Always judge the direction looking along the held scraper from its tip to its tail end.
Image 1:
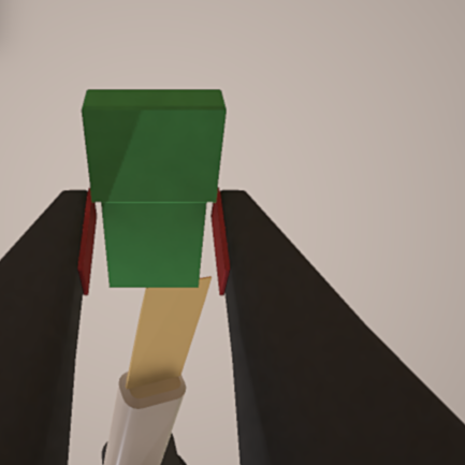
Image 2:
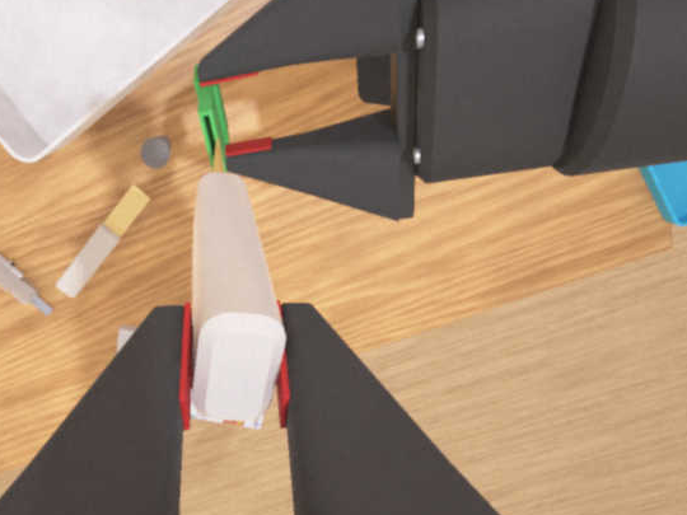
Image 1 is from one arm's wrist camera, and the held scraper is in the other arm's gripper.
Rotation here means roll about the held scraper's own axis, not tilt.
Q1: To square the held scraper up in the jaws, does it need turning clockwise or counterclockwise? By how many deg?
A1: Clockwise, 8.8°
